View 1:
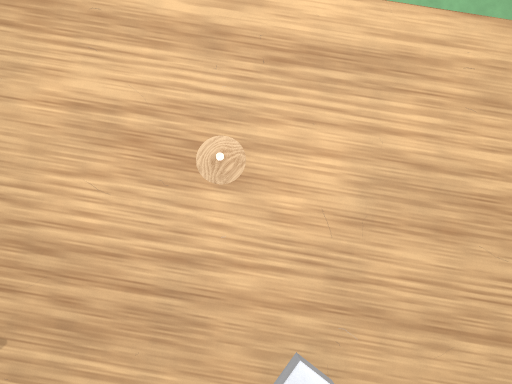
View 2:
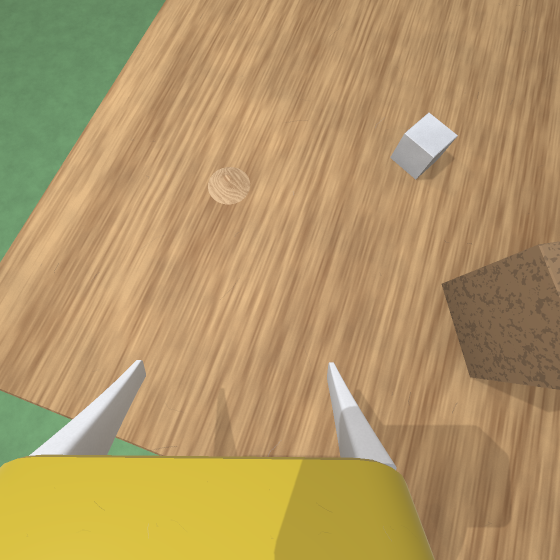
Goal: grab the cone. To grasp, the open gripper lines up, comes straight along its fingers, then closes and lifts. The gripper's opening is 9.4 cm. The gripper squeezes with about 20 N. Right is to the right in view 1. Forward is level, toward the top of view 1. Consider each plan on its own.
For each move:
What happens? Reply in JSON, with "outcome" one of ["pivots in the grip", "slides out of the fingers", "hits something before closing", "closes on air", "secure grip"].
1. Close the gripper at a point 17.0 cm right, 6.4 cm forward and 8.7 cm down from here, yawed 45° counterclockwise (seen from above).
{"outcome": "slides out of the fingers"}
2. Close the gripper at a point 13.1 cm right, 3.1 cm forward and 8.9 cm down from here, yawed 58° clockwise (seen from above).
{"outcome": "hits something before closing"}
